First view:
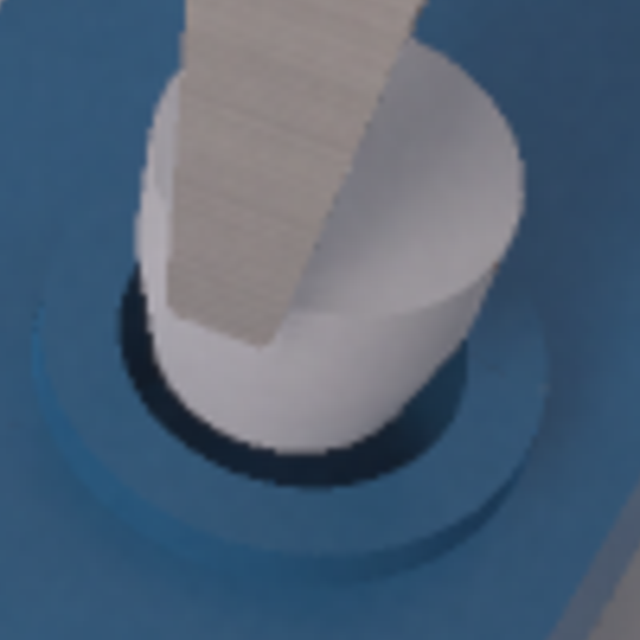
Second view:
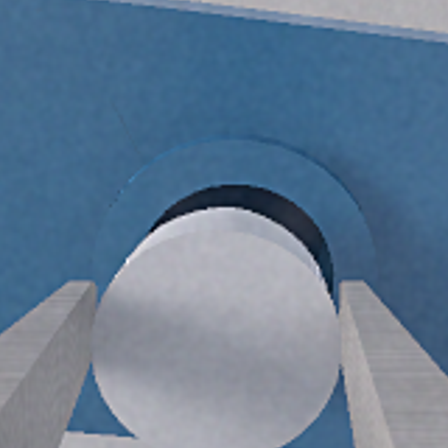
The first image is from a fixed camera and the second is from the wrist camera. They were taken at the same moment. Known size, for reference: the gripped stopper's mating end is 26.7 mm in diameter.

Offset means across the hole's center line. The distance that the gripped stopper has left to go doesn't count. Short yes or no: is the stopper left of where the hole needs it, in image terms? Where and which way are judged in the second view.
Yes
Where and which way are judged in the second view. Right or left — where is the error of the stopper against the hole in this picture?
Left
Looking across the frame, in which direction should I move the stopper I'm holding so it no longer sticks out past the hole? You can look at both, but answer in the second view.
To the right.
